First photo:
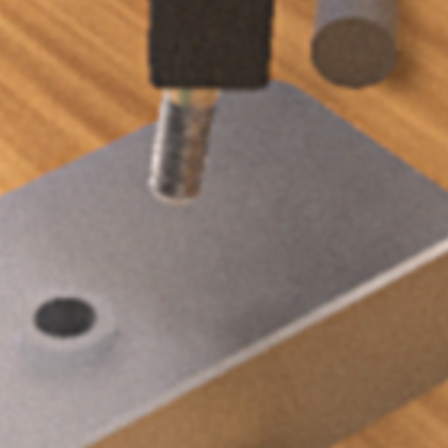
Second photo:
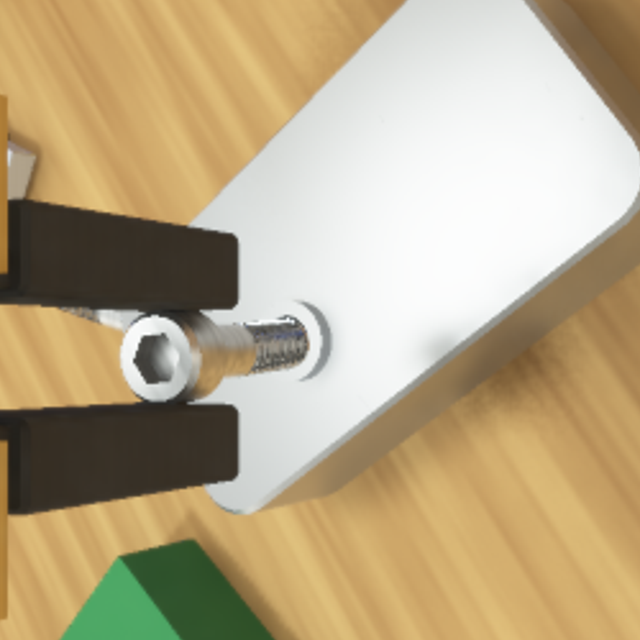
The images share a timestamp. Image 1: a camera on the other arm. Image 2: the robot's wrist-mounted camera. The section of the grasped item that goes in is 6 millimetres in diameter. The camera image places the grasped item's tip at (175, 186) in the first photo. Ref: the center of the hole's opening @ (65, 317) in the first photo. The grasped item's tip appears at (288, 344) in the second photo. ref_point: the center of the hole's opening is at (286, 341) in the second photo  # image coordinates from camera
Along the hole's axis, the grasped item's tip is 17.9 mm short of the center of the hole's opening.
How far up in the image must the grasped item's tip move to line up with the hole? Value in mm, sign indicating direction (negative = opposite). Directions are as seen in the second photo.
0.4
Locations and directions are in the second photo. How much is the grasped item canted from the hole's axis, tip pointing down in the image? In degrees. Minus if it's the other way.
-2
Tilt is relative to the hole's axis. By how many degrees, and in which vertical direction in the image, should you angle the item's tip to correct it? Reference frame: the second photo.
2° down
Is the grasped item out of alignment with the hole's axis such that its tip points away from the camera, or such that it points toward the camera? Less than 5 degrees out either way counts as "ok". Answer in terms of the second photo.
Away
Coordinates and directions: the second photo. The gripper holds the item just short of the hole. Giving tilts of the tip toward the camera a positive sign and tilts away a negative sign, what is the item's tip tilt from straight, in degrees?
-8°
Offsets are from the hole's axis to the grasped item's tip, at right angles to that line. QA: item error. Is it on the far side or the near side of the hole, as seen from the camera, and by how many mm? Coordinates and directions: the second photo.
Near side, 12.7 mm
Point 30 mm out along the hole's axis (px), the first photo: (53, 100)
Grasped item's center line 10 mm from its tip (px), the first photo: (187, 114)
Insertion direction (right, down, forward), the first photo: [0.02, 0.81, 0.59]
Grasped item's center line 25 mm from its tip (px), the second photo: (173, 356)
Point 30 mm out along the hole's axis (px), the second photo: (138, 344)
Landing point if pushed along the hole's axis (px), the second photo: (366, 342)
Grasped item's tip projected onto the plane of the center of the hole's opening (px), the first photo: (178, 313)
